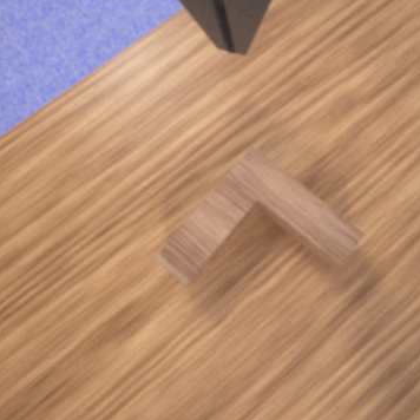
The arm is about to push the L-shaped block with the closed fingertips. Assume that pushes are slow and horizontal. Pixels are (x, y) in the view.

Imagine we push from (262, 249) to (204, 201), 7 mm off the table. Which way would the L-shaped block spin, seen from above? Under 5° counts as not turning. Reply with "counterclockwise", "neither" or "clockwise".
clockwise

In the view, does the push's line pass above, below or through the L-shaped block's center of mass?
Below it

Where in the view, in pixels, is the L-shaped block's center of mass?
(257, 218)

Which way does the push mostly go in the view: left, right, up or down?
left
